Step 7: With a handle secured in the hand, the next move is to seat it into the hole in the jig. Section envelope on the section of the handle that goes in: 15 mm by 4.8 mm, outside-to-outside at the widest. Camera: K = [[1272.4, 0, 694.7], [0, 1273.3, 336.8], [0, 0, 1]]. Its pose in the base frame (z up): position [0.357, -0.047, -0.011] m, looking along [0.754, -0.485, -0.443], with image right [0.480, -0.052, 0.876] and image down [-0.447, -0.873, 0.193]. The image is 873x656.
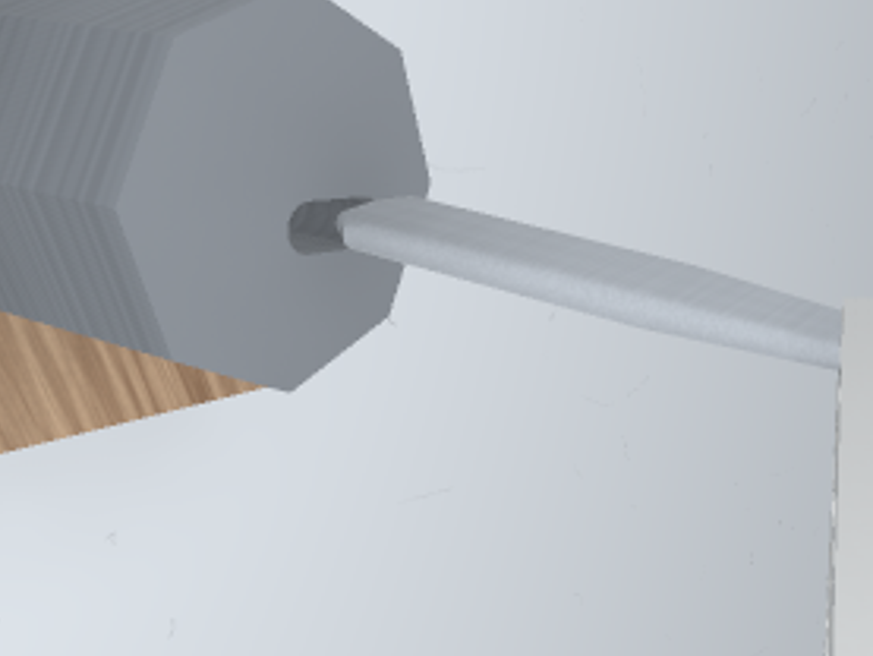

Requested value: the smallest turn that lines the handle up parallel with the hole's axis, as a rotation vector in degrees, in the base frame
[-3, 0, 0]
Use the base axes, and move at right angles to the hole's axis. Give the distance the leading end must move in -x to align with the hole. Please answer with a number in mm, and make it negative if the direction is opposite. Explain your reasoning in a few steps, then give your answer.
Move down in the image ≈ 1.8 mm, along [-0.51, -0.86, 0.00]
Move away from the camera ≈ -2.7 mm, along [0.86, -0.51, 0.00]
x: 1.8 × -0.51 + -2.7 × 0.86 = -3.2 mm
Answer: +3.2
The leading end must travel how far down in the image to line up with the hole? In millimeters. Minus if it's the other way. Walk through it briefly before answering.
Leading end at (359, 215), hole at (336, 225)
Gap along the axis ≈ 1.2 mm
Pushed straight in, it lands at (352, 214)
Its miss has a component of 13.6 px up in the image
Scale that way ≈ 7.47 px/mm
Offset = 13.6 / 7.47 = 1.8 mm
Answer: +1.8
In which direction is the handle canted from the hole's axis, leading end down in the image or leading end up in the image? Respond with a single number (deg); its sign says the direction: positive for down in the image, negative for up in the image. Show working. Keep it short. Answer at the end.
Leading end at (359, 215)
50 mm back along its center line: (683, 300)
If it were straight, that would be at (683, 280)
The difference has a component of 19.2 px down in the image
At about 8.52 px/mm, that's 19.2 / 8.52 = 2.3 mm
Its back end leans asin(2.3 / 50) = 3° that way, so its leading end points up in the image
Answer: -3
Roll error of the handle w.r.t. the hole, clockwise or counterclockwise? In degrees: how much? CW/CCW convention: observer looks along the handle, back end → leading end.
Counterclockwise, 9°
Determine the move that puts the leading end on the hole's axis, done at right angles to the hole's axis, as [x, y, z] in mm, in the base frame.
[-3.2, -0.2, 0.0]
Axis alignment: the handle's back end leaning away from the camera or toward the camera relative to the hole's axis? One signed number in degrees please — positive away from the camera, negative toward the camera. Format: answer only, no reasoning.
+1
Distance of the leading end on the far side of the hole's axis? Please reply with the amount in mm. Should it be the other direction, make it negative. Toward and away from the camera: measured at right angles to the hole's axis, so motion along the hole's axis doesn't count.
+2.7
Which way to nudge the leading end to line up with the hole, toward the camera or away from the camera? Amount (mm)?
Toward, 2.7 mm
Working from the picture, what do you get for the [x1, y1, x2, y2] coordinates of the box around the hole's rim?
[288, 196, 380, 254]
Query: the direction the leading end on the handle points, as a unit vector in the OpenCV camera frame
[-0.87, -0.24, 0.42]
